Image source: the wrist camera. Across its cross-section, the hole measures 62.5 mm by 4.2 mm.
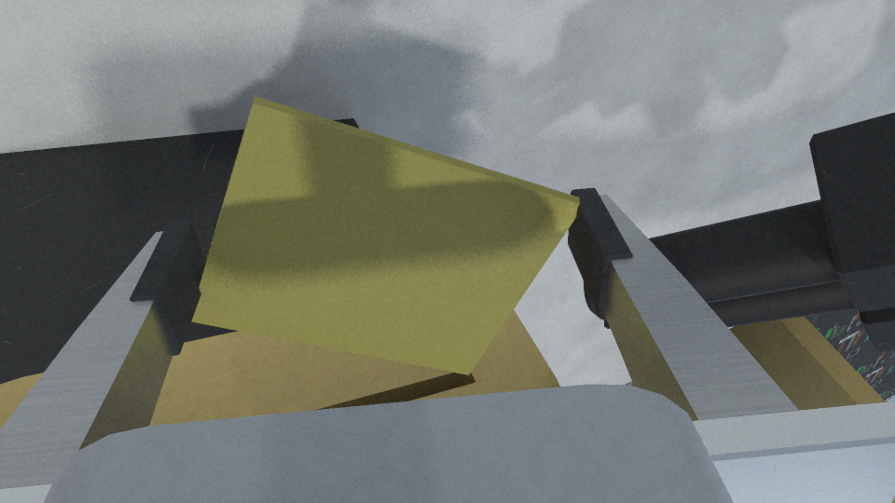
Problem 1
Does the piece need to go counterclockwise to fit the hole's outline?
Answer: Yes
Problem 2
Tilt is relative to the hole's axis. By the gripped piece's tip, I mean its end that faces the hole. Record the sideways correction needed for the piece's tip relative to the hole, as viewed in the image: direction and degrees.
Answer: Right, 14°
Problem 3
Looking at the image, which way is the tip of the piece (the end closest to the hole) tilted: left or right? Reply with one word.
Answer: left
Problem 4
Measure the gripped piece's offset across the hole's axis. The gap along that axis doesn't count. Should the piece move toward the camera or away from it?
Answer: toward
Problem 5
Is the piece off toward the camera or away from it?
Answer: away
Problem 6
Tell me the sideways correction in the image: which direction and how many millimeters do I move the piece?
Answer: Right, 3.8 mm
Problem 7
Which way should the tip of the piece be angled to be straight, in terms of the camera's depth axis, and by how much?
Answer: Away from the camera, 6°
